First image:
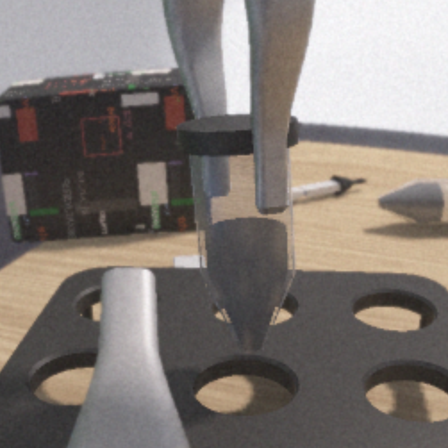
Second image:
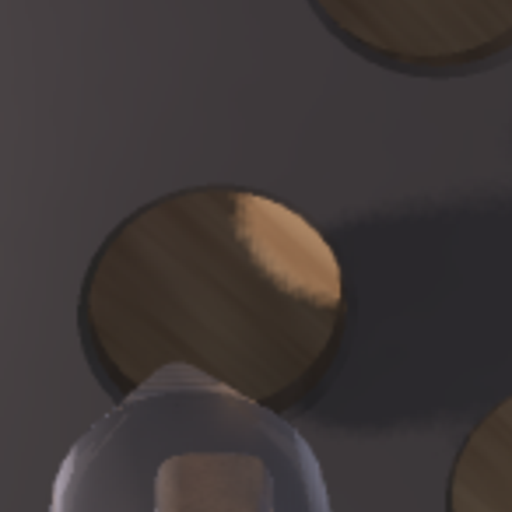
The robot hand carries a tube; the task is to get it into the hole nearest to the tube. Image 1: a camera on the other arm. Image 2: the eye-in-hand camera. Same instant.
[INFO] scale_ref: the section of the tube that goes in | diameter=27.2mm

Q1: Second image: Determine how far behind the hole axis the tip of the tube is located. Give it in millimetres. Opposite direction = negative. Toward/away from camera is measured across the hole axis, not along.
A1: 5.2

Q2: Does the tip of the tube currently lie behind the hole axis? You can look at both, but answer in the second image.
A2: Yes

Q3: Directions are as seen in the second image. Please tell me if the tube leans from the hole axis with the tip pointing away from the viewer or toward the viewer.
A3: Toward

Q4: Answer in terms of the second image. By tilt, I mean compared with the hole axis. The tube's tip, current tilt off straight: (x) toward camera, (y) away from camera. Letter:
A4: x

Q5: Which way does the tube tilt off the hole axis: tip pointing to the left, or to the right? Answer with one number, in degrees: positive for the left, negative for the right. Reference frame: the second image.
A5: 1

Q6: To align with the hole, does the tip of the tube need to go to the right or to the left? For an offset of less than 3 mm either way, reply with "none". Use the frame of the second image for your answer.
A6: Right

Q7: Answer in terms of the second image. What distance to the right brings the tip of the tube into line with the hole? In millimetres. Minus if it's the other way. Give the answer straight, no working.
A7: 5.4
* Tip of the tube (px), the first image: [252, 349]
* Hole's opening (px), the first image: [244, 382]
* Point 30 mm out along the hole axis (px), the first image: [244, 291]
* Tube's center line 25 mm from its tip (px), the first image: [247, 270]
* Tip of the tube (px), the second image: [177, 389]
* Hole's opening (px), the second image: [218, 318]
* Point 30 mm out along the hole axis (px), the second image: [233, 432]
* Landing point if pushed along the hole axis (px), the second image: [176, 362]
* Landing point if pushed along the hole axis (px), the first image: [251, 369]

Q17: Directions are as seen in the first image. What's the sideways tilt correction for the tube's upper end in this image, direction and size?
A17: Right, 3°

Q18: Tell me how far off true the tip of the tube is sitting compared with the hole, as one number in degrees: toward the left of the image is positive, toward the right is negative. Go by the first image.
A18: -3°

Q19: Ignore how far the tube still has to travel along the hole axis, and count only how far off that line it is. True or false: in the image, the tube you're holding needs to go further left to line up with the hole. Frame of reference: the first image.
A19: True
